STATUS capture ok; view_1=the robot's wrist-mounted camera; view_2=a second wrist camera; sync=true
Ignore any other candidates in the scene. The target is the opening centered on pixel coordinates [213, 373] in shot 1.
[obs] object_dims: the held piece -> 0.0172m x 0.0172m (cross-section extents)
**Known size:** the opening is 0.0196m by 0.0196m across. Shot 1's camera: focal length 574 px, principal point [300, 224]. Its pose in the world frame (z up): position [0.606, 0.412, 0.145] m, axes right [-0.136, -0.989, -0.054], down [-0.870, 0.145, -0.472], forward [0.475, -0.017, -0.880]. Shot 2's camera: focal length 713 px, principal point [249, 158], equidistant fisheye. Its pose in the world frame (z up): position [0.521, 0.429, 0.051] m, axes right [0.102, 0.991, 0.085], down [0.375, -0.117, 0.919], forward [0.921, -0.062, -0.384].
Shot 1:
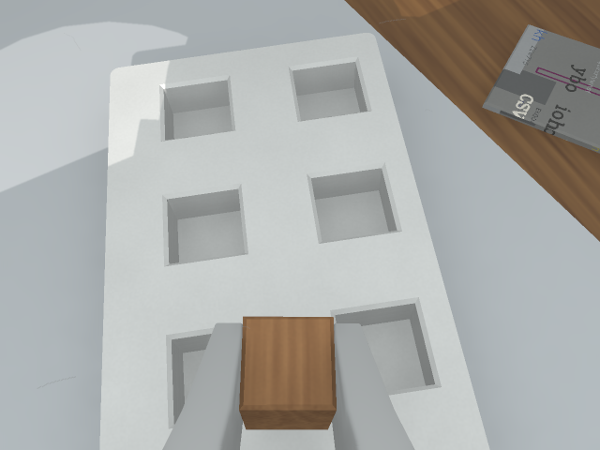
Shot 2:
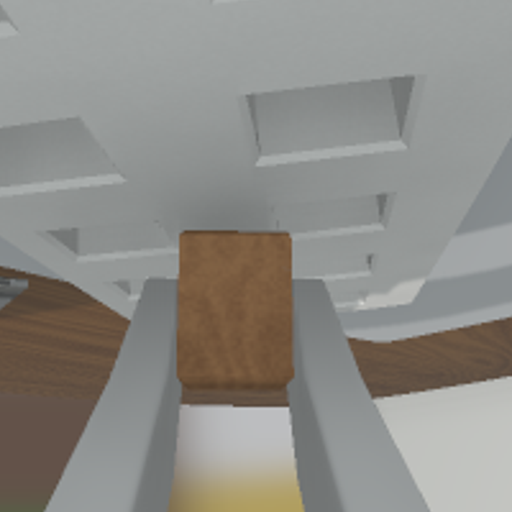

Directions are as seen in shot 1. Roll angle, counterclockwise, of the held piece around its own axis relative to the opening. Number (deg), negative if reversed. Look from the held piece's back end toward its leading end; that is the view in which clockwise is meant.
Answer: -7.5
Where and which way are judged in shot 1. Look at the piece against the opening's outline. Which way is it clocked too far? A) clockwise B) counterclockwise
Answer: A
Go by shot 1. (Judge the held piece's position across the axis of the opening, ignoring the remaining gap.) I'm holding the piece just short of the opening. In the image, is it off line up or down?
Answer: down
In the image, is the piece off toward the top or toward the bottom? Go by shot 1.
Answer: Bottom
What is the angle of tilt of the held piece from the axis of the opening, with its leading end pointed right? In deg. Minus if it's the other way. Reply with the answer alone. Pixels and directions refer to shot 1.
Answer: -4.7
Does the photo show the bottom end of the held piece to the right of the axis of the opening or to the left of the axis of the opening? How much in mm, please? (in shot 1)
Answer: Right, 17 mm
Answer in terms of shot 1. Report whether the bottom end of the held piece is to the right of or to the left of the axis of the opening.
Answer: Right
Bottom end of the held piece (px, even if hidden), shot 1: [287, 388]
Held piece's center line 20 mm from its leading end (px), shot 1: [288, 365]
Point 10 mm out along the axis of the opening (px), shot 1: [205, 361]
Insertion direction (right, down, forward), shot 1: [0.05, 0.47, 0.88]
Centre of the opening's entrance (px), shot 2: [330, 219]
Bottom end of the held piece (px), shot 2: [234, 244]
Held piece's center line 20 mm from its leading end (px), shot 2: [234, 365]
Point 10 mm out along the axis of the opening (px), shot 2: [337, 274]
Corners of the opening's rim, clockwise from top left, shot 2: [271, 208], [390, 194], [381, 228], [279, 240]
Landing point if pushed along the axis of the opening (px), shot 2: [232, 218]
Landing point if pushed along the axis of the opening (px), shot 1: [288, 393]
